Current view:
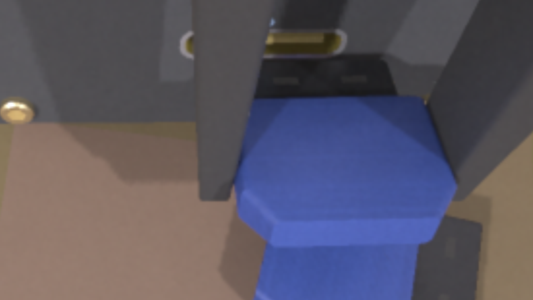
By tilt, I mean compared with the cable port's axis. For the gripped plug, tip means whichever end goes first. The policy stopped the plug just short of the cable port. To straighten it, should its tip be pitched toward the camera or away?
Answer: Its tip should be pitched toward the camera.
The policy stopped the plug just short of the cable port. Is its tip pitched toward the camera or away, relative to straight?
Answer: Its tip is pitched away from the camera.
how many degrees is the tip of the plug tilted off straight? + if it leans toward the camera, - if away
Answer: -11°
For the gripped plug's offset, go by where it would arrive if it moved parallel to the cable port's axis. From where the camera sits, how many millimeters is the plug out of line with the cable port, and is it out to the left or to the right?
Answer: 7.6 mm, to the right
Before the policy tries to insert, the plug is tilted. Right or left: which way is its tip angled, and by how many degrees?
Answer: Left, 5 degrees
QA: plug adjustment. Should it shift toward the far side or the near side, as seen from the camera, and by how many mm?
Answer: Near side, 4.4 mm
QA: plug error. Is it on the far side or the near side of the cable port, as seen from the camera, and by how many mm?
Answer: Far side, 4.4 mm
